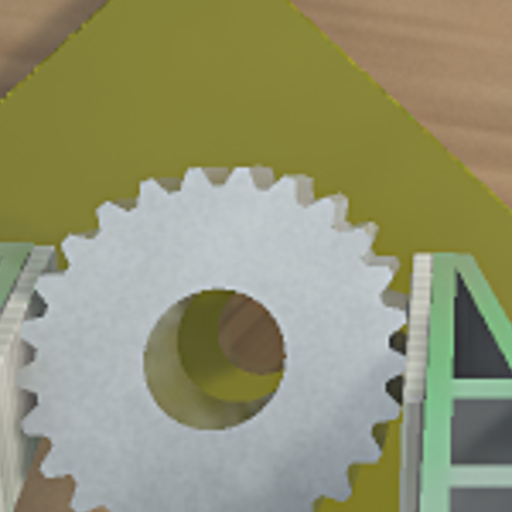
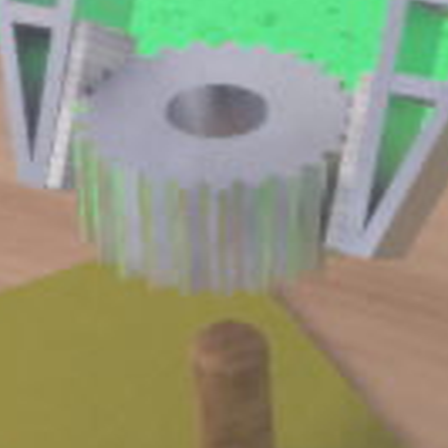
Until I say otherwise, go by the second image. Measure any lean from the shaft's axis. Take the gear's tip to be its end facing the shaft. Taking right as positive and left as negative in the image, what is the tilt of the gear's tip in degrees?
-3°
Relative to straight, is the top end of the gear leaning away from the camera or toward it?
It leans 2 degrees away from the camera.
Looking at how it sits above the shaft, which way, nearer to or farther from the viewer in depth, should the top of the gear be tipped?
Toward the viewer
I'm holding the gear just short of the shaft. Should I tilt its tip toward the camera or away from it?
Away from the camera.
